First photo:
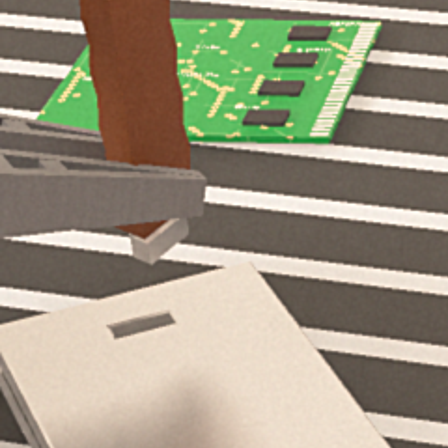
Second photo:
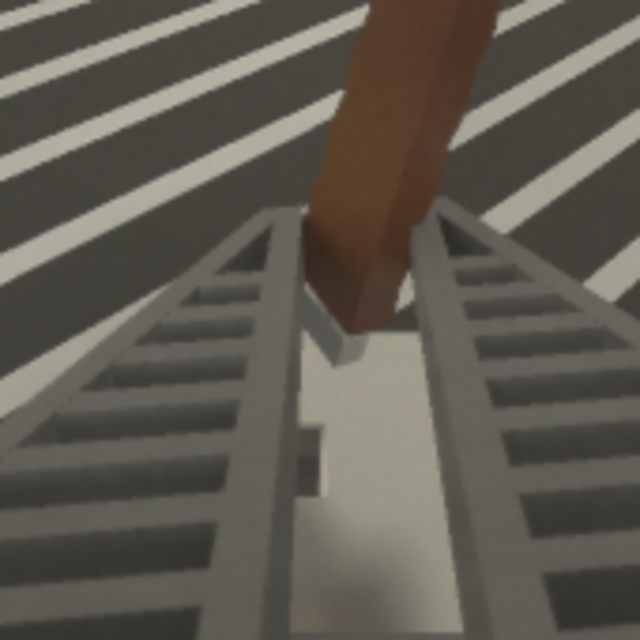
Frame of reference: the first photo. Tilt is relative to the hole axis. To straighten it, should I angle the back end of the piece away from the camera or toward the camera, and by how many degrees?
Away from the camera, 9.4 degrees
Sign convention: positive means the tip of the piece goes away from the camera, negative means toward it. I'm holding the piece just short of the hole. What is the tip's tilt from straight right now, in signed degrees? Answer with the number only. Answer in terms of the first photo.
9.4
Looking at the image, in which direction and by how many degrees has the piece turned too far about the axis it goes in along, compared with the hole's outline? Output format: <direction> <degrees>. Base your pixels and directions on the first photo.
counterclockwise 32.4
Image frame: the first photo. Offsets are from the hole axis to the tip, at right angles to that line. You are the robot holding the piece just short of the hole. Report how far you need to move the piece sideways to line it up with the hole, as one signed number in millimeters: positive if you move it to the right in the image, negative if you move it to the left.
-5 mm
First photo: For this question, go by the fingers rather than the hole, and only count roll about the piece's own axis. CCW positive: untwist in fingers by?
-31.3°
